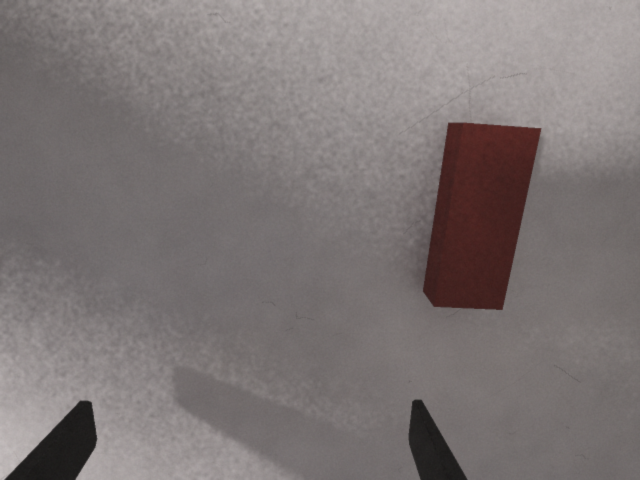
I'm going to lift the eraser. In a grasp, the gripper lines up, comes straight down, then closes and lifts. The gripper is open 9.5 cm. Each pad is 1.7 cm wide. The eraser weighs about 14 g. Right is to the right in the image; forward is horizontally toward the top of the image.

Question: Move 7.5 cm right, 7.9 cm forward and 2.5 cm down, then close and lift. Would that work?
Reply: Yes
